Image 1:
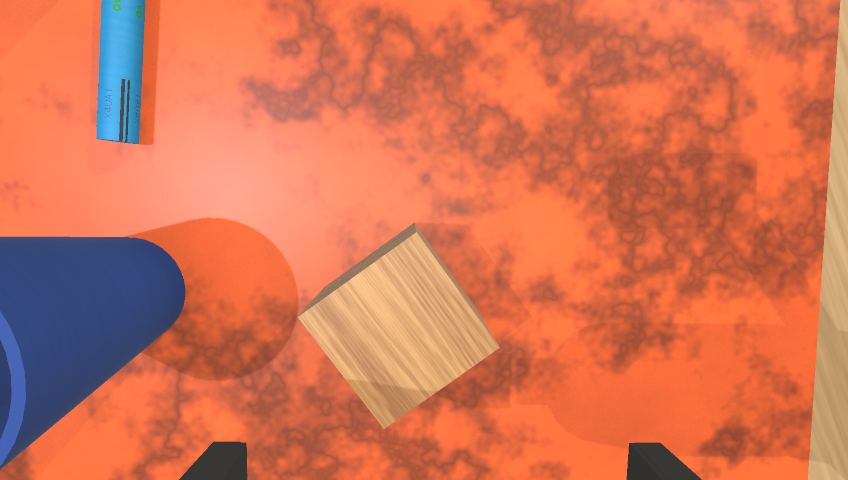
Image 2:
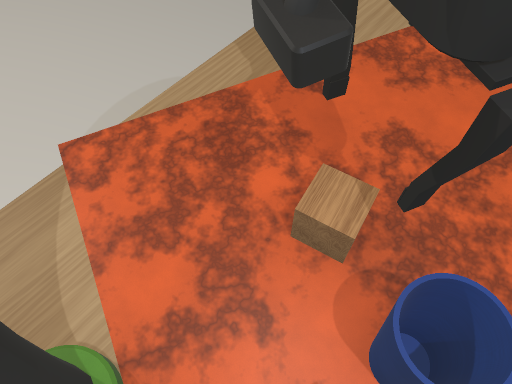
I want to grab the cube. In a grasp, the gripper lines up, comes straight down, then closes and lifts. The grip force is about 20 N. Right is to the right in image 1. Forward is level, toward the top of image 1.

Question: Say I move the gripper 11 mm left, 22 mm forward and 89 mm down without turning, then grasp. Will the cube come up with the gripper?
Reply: Yes.
